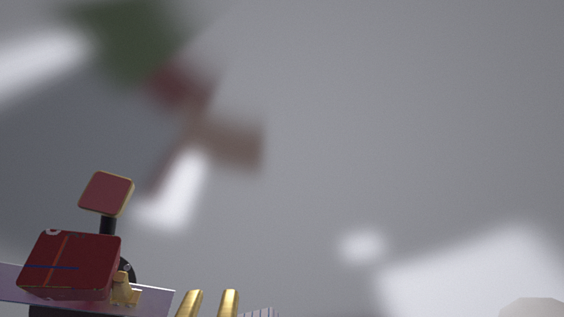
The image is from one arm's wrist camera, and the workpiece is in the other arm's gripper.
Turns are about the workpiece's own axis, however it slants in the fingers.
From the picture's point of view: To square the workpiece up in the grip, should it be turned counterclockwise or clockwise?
clockwise

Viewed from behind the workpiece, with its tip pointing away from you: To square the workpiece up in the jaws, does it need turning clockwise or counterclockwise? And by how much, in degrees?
7° counterclockwise
